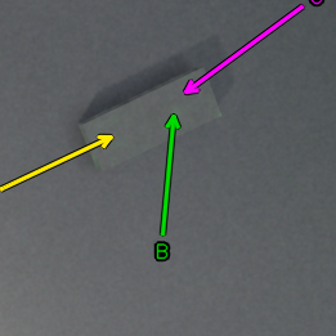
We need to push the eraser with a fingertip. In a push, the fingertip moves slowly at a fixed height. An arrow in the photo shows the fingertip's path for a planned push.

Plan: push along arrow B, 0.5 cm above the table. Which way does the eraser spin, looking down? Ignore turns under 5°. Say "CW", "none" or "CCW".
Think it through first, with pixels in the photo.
The push goes from [162, 234] to [173, 116].
In the photo, it goes mostly up.
The center of mass is at [148, 119].
The push's line passes right of the center of mass.
Pushing up, right of the center of mass, turns it counterclockwise.
Answer: CCW
